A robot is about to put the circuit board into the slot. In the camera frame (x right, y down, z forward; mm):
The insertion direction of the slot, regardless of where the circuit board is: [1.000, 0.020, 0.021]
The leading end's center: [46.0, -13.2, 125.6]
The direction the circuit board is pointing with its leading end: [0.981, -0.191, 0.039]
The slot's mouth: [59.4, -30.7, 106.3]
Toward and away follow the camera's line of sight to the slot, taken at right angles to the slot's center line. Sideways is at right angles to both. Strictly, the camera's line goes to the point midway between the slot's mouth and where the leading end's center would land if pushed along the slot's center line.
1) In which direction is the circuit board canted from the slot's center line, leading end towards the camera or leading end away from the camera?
away

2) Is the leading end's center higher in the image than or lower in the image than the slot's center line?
lower

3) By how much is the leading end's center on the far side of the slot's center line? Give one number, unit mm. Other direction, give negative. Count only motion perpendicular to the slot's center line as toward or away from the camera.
16

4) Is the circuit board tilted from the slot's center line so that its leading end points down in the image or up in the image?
up
